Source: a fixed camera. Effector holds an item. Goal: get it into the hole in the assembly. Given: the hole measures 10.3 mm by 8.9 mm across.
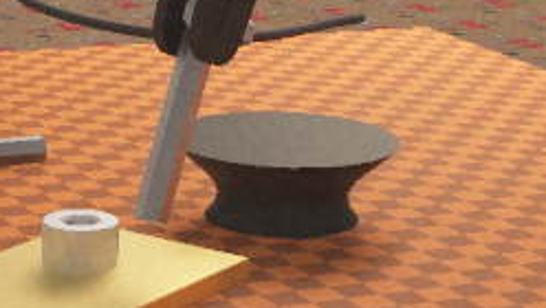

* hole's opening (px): (80, 220)
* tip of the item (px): (149, 222)
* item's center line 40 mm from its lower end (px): (187, 83)
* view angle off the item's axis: 88.6 degrees
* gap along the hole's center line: 2 mm
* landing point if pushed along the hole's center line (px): (148, 230)
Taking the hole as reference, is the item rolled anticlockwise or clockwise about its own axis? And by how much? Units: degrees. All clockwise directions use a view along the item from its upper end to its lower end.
Hard to tell from this view: probably between 17.0 degrees clockwise and 12.0 degrees anticlockwise. A closer look or another angle would help.
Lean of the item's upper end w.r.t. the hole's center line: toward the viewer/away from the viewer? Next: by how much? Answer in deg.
away, 14.8 degrees
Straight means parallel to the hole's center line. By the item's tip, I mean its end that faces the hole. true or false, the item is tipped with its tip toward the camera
true
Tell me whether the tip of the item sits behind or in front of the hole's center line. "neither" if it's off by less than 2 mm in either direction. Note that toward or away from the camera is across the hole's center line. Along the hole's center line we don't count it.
in front
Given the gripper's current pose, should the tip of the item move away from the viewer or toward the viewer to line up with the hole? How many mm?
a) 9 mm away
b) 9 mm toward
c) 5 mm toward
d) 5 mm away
a
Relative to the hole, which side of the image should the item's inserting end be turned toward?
Right
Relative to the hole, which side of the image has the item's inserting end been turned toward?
Left
